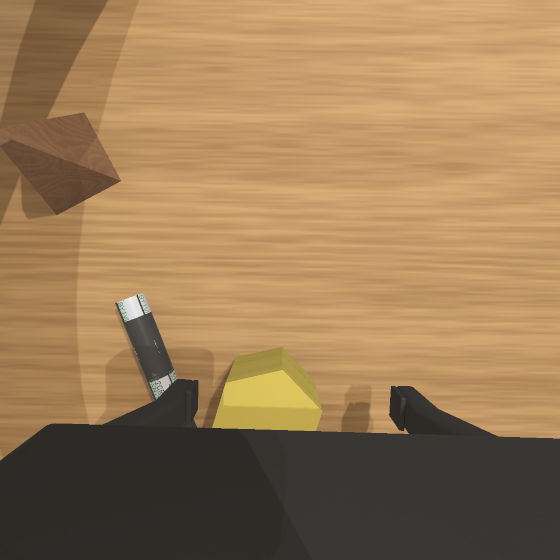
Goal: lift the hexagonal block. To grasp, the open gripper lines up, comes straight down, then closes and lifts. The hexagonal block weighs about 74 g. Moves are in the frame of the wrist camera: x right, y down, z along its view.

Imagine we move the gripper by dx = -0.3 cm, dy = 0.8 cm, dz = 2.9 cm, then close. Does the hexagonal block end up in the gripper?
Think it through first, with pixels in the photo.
Open fingertips: (205, 392) and (369, 397)
Their height above the table: 1.1 cm
Way in: clear.
The fingers overlap it by 2.9 cm from their tips.
Width at the pads: 5.2 cm
Once gripped, the pads press on it about 10° from head-on.
Weight: about 74 g
Center of mass: (267, 405), 0.3 cm horizontally from the middle of where it's gripped
The pads can hold that.
Answer: Yes

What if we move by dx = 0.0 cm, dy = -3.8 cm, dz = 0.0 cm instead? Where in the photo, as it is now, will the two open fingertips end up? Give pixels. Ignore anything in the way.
(198, 317) and (389, 323)

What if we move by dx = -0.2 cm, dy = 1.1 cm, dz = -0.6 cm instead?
(191, 421) and (389, 427)

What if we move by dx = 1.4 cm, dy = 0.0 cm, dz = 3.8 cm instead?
(237, 374) and (393, 378)

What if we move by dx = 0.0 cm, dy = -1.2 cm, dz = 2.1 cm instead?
(207, 360) and (377, 365)
